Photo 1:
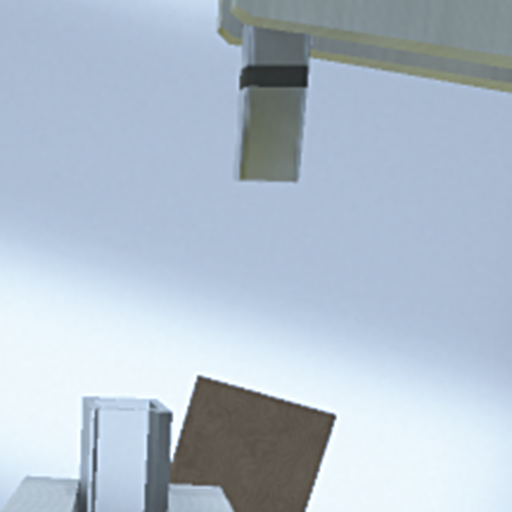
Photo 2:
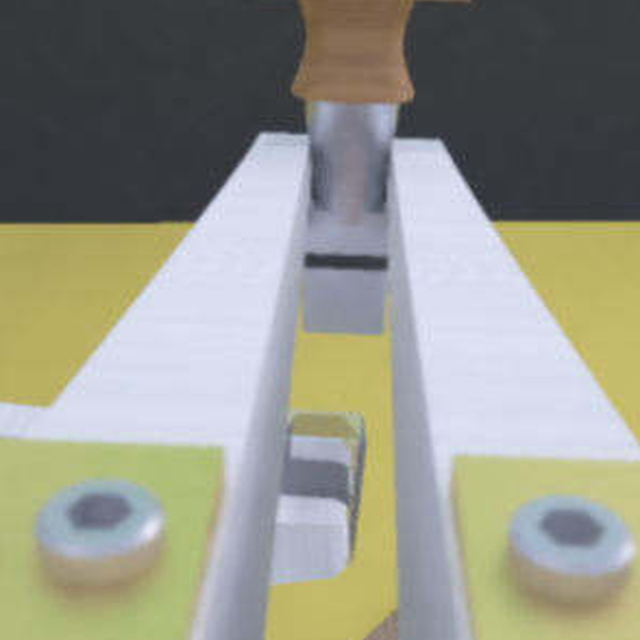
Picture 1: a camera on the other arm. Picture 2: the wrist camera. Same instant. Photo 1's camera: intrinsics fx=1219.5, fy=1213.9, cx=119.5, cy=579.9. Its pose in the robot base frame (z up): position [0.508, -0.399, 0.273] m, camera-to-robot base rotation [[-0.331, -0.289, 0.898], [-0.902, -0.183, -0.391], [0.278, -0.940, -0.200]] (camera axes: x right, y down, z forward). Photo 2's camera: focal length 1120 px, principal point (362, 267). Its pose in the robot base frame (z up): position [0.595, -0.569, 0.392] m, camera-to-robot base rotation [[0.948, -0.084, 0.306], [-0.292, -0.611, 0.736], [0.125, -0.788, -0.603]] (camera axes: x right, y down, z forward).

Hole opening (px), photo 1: (125, 403)
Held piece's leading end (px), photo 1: (263, 181)
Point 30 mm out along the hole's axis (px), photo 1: (137, 132)
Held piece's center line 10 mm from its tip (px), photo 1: (271, 87)
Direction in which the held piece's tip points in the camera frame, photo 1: [-0.05, 0.95, 0.30]
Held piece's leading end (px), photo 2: (343, 323)
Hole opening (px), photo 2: (320, 425)
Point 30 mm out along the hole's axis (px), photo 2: (337, 252)
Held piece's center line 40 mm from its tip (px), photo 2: (354, 34)
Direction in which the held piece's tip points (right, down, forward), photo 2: [-0.04, 0.91, 0.40]
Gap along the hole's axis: 26 mm
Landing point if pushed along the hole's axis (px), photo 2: (327, 479)
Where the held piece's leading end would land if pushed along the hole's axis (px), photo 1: (248, 407)

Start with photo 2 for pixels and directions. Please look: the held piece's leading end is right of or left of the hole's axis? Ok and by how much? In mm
Right, 2 mm

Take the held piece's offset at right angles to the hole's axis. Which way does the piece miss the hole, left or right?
right

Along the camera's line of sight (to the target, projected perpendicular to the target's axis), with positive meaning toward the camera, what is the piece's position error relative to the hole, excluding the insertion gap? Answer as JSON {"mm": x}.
{"mm": 15}

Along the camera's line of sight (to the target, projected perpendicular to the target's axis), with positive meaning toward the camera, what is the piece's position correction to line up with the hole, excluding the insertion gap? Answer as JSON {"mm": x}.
{"mm": -15}

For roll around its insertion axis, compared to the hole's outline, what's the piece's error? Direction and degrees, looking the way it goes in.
Clockwise 5°

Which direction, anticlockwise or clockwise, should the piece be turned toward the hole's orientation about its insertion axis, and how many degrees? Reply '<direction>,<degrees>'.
anticlockwise,5

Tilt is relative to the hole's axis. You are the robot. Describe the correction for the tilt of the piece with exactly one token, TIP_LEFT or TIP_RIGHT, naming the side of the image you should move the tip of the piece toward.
TIP_LEFT

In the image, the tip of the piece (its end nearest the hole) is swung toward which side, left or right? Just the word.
right

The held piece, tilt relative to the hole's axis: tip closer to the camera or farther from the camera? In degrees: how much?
0°
